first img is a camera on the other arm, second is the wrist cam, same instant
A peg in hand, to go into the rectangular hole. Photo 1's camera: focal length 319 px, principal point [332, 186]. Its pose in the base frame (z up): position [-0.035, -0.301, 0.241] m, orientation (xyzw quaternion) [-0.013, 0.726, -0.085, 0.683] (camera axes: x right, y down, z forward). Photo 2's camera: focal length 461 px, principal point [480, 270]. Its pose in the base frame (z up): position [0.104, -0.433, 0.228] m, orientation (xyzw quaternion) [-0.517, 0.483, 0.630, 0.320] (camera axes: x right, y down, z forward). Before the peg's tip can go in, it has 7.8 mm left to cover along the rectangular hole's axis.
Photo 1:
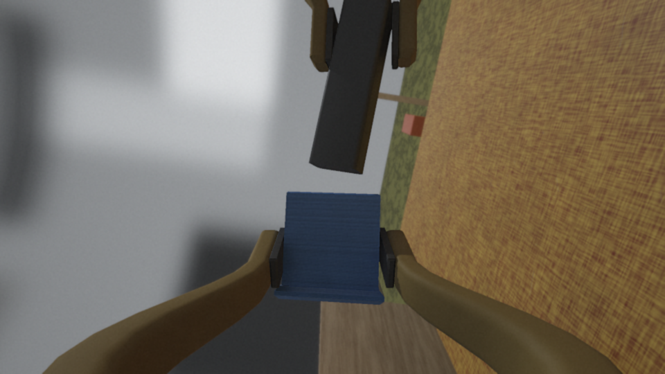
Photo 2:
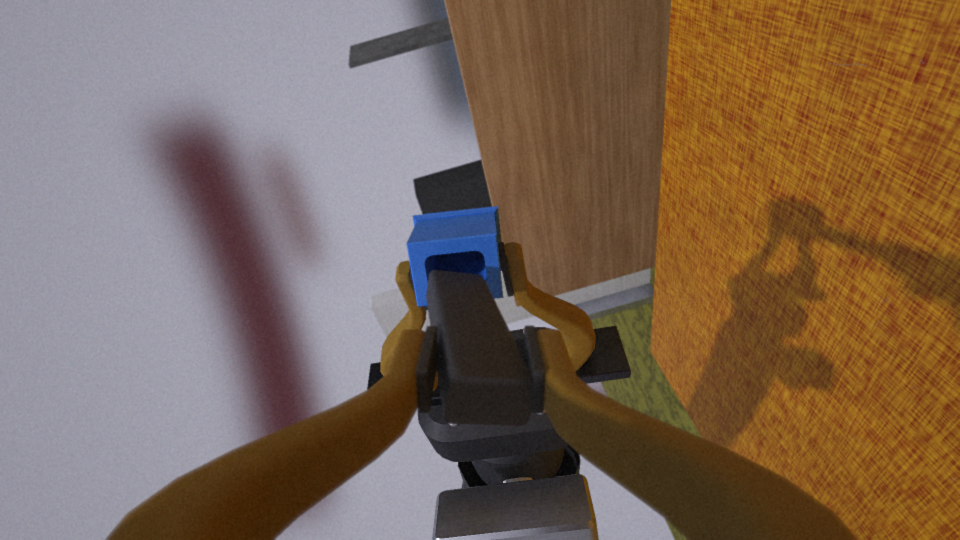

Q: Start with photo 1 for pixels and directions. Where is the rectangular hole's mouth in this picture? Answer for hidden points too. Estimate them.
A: [335, 195]
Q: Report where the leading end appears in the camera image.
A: [335, 168]
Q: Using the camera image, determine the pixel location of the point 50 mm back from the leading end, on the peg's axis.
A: [368, 11]
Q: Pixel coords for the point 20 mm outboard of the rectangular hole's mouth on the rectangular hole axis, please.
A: [338, 130]
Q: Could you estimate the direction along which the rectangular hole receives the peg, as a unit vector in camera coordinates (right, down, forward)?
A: [-0.04, 0.99, -0.10]
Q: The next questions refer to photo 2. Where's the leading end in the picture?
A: [455, 288]
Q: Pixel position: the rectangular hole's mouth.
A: [455, 271]
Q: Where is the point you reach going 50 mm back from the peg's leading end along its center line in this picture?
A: [489, 397]
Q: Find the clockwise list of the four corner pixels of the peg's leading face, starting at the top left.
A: [429, 269], [484, 275], [479, 306], [425, 301]
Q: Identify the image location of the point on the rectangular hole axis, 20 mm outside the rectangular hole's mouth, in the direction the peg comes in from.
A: [452, 300]
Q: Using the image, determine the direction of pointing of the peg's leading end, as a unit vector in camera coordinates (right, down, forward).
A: [-0.17, -0.33, 0.93]
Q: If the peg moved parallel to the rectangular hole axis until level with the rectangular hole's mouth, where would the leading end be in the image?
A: [456, 277]
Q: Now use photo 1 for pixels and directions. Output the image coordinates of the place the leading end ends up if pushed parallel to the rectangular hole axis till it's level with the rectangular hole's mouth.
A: [334, 194]
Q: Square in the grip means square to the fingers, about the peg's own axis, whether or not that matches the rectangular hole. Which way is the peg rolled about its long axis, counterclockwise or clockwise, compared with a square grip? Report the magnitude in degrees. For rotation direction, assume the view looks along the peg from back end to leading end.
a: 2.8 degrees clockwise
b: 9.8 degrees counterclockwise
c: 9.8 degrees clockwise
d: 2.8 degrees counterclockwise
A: c
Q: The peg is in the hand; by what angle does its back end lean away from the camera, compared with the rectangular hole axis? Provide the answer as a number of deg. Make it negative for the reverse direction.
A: -1.0
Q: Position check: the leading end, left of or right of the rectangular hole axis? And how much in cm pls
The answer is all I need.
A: Left, 0.02 cm
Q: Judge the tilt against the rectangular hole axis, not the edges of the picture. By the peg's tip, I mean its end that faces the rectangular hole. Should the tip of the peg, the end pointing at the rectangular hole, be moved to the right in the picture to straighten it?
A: Yes
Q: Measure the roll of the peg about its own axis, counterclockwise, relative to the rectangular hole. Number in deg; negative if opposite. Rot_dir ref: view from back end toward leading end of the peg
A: -16.2
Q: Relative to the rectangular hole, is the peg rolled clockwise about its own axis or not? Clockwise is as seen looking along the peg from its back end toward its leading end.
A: Yes
